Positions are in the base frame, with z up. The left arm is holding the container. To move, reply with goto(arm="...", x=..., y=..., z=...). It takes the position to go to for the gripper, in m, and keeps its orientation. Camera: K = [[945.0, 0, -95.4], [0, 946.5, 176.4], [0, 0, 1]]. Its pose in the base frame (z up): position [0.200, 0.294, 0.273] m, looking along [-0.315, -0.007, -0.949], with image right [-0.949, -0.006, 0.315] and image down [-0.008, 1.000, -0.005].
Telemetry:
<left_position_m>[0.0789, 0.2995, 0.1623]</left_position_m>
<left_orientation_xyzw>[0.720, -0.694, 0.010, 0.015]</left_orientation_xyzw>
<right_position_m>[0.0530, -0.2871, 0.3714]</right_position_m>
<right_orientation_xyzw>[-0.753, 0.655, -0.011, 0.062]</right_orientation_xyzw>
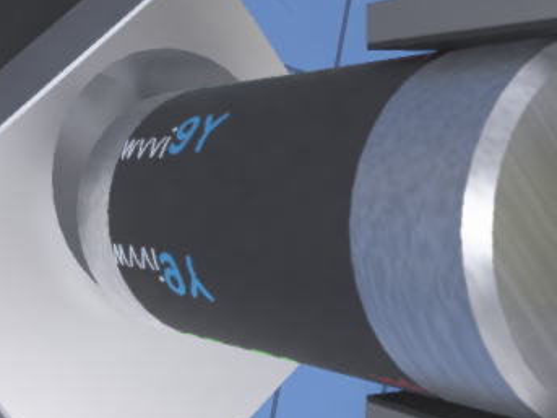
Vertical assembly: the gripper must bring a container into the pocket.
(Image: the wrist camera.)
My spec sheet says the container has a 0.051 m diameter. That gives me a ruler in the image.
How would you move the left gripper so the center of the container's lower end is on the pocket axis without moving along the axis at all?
goto(arm="left", x=0.0806, y=0.2927, z=0.1623)

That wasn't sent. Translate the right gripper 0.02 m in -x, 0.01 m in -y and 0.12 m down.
goto(arm="right", x=0.0330, y=-0.2971, z=0.2514)
